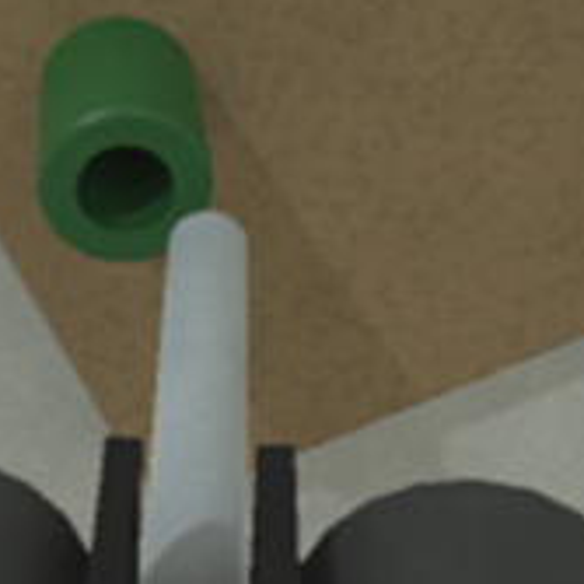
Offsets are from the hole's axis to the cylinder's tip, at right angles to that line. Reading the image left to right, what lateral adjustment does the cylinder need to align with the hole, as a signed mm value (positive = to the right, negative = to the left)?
-4 mm
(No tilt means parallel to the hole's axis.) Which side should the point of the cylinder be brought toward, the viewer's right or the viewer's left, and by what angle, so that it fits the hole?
The viewer's left, 5°
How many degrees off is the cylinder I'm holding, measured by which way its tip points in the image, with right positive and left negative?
5°
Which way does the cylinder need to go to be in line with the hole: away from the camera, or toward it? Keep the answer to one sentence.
It needs to go toward the camera.
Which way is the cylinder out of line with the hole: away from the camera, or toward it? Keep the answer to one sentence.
It is out of line away from the camera.
